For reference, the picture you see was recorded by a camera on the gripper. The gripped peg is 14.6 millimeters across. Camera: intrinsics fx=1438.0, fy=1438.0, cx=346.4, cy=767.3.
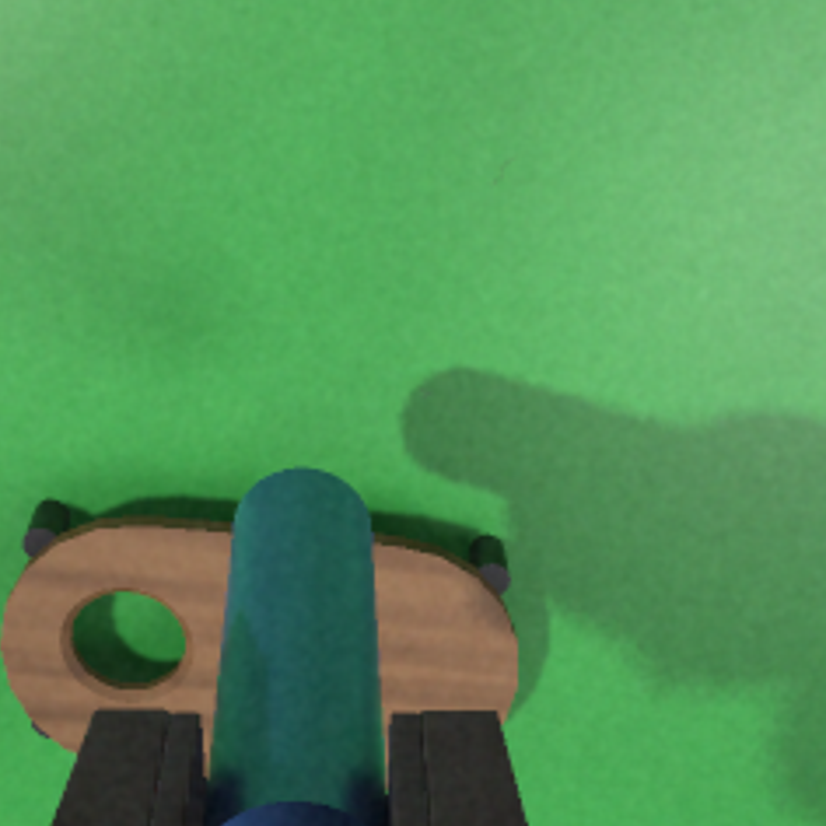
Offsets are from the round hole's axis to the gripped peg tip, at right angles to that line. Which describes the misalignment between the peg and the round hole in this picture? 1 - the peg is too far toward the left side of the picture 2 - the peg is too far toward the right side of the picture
2

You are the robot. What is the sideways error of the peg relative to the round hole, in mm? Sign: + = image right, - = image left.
+18.2 mm

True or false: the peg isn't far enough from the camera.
True
